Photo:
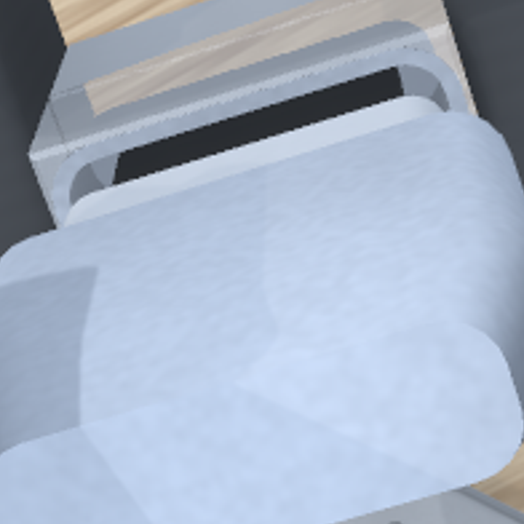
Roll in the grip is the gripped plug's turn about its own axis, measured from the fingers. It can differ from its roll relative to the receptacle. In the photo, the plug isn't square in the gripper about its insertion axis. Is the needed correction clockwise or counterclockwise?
Clockwise
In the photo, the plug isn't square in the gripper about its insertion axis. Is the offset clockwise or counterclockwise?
Counterclockwise
